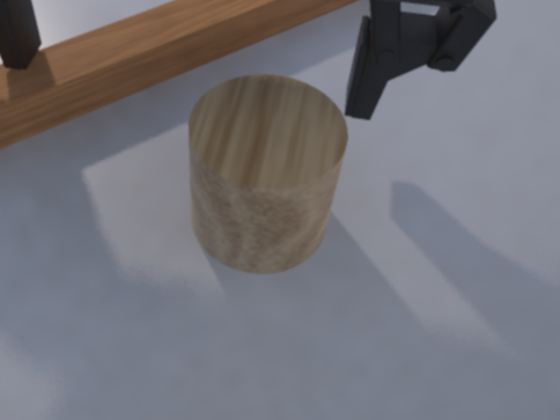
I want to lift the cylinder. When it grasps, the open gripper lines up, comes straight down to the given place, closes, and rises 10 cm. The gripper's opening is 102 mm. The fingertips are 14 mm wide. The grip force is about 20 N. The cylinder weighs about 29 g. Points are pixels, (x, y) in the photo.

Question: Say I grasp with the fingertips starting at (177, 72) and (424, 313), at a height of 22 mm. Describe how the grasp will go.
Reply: It's held firmly, and lifts cleanly.
